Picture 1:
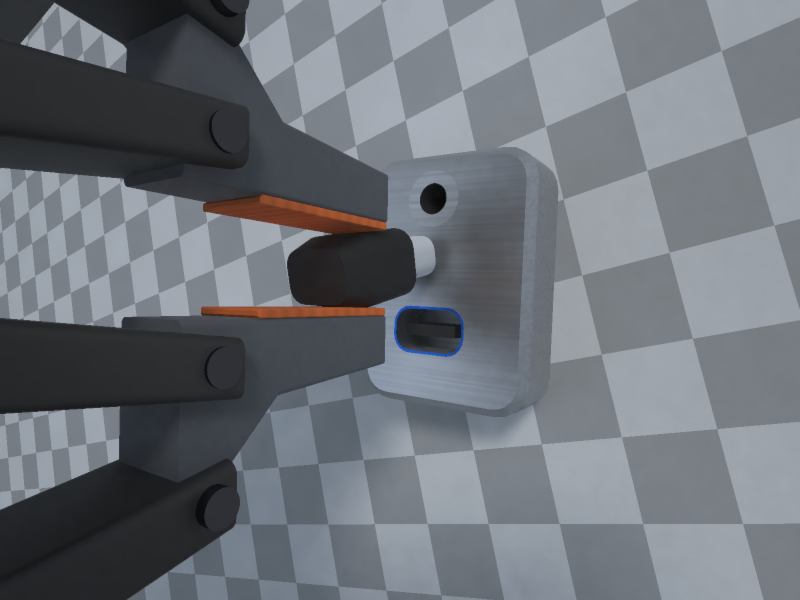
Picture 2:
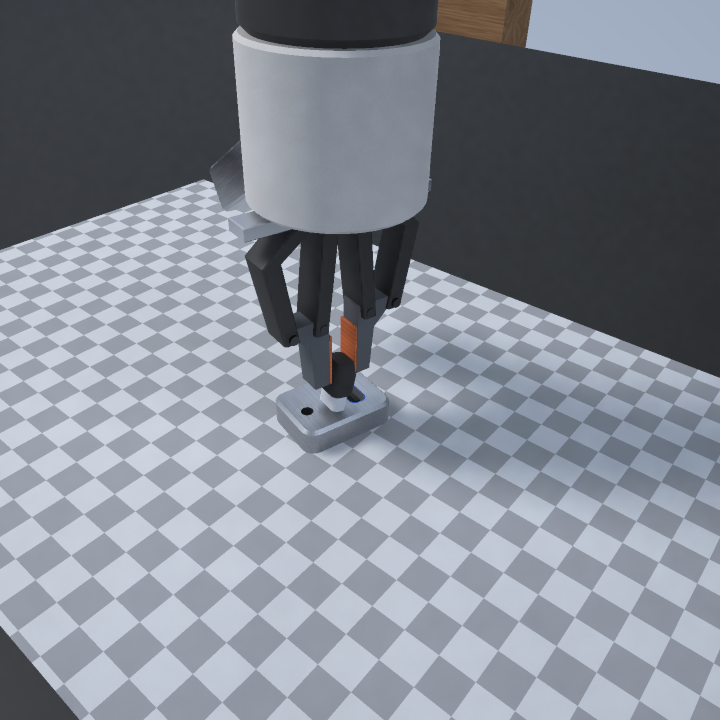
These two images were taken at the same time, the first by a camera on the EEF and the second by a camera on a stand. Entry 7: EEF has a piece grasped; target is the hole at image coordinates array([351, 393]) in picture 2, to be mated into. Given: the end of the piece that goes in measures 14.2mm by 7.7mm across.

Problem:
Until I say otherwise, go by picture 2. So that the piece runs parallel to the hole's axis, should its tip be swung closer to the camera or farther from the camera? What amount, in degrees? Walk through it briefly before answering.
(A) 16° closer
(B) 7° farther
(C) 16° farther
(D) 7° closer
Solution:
If it were straight, the piece would be seen about 50° from end-on
It's seen about 57° from end-on
Its tail end leans 57 - 50 = 7° farther from the camera, so its tip points closer to the camera
So: B

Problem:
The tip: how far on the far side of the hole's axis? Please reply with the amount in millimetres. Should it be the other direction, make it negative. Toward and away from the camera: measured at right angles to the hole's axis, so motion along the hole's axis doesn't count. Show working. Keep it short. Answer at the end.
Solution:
Picture 2: tip at [331, 403], hole at [351, 393]
Picture 1: tip at [404, 256], hole at [427, 330]
Let g be the gap along the axis, d the offset away from picture 2's camera, and s the offset to the right in picture 2
s ≈ -9.8 mm
In picture 2 it looks -5.4 mm out along the axis: 0.78 g + 0.63 d + 0.01 s = -5.4
In picture 1 it looks 3.3 mm out along the axis: 0.51 g - 0.64 d + 0.57 s = 3.3
Solving: g = 2.7 mm, d = -11.7 mm
So: -11.7

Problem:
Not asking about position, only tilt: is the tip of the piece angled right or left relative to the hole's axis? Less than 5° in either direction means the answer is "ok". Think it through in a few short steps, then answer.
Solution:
Tip at [331, 403]
20 mm back along its center line: [339, 369]
If it were straight, that would be at [331, 371]
The difference has a component of 7.3 px right
At about 2.1 px/mm, that's 7.3 / 2.1 = 3.5 mm
Its tail end leans asin(3.5 / 20) = 10° that way, so its tip points left
So: Left
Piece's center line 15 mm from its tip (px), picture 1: [358, 267]
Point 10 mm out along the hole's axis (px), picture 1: [399, 332]
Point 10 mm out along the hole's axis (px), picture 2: [351, 377]
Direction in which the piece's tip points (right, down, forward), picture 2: [-0.19, 0.86, 0.47]
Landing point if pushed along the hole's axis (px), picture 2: [331, 407]
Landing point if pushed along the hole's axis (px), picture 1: [412, 257]

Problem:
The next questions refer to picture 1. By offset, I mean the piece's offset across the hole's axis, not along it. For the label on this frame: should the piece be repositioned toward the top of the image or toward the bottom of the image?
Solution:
Bottom

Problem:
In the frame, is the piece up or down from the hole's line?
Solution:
It's up from the line in the frame.
